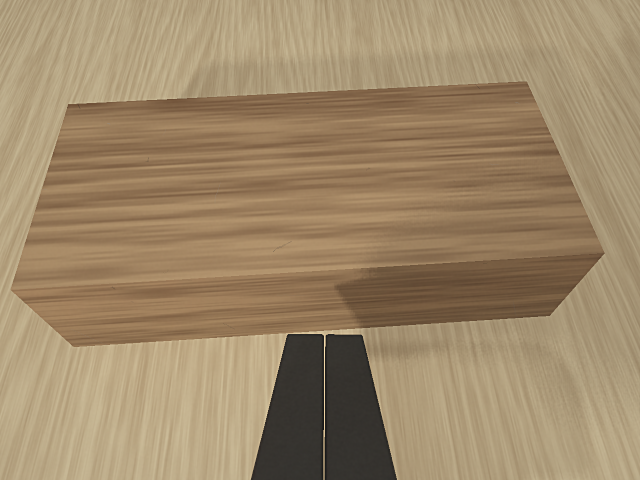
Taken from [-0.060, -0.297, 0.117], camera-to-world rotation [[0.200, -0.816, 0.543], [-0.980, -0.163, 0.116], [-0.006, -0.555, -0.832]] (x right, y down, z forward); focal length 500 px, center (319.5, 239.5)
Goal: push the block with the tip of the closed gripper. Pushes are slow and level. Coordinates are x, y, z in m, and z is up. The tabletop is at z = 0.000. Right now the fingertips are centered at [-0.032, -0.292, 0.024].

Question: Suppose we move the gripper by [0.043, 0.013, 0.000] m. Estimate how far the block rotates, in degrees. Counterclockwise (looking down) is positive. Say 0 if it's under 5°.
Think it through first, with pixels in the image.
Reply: The push goes from [324, 389] to [307, 200].
In the image, it goes mostly up.
The center of mass is at [308, 209]. Projected to the push's height, it's at [307, 187].
The push's line passes through the center of mass.
Pushing up, through the center of mass, slides it with almost no turn.
Answer: 0
